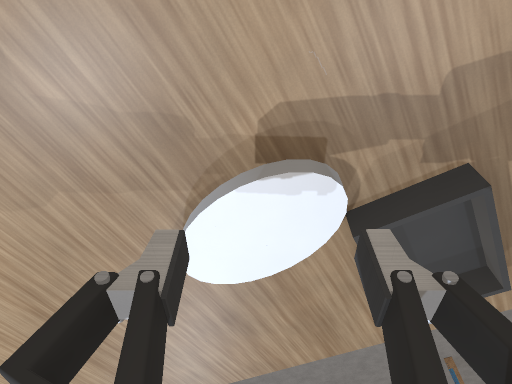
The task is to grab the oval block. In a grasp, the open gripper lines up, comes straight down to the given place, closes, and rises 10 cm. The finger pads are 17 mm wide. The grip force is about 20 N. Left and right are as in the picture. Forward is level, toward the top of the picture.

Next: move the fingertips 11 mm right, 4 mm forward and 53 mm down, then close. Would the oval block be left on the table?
Yes.

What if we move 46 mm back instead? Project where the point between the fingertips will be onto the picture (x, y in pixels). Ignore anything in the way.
[269, 310]
